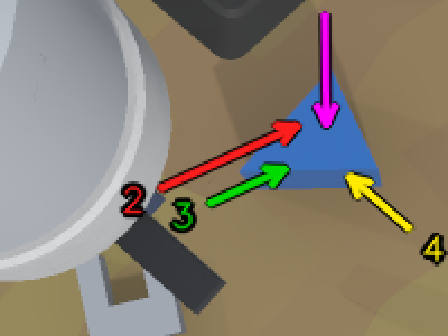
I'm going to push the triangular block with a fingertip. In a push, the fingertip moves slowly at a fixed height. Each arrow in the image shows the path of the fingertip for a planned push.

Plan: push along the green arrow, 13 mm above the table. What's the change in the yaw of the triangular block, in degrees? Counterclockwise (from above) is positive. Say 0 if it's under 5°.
0
